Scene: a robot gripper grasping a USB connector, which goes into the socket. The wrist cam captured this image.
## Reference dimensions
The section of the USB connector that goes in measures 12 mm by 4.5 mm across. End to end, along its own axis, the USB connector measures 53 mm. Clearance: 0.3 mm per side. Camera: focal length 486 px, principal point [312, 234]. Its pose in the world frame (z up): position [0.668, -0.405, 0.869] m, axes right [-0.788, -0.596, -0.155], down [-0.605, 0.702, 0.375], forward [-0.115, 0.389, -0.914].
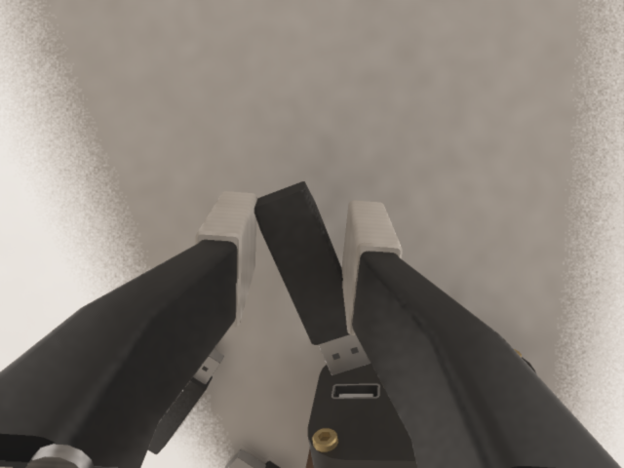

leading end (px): [351, 364]
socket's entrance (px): [355, 391]
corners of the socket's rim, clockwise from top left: [335, 385], [378, 385], [377, 396], [333, 397]
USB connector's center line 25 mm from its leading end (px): [319, 290]
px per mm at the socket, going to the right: 3.5
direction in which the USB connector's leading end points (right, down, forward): [0.36, 0.87, 0.33]
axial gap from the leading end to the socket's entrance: 9.0 mm
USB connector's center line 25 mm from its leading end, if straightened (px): [340, 285]
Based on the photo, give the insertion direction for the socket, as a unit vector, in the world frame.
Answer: [-0.71, 0.70, 0.00]
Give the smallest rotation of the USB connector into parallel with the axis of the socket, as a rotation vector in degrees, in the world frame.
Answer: [1, 1, -13]
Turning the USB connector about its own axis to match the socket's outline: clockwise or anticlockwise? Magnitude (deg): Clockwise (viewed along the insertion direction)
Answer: 9° clockwise
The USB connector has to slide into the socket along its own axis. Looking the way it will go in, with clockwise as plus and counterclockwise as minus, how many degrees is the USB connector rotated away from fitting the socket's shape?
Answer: -9°
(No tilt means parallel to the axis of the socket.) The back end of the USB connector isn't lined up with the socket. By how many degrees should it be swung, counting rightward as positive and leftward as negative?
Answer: +13°
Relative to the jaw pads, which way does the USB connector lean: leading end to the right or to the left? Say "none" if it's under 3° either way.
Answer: right
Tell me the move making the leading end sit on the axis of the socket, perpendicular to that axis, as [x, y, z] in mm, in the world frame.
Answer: [-0.1, -0.1, 0.1]
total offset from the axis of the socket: 0.1 mm
